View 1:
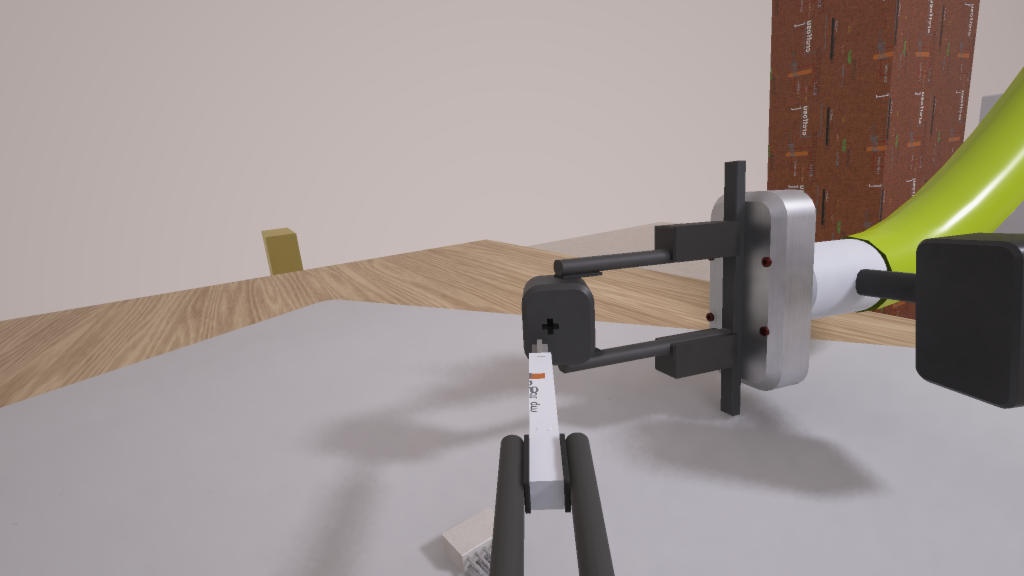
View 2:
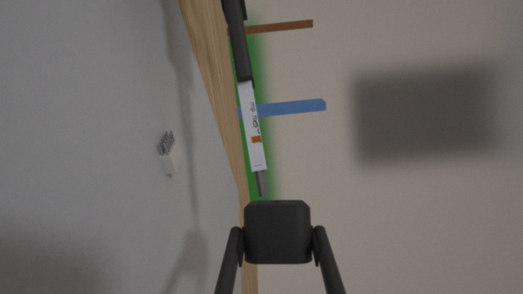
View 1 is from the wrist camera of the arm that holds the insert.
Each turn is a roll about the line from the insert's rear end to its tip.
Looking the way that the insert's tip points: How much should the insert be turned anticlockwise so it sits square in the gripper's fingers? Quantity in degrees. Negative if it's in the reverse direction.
0
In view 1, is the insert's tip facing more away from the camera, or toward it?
away
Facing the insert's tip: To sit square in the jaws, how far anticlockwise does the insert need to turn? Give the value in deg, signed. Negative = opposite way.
0
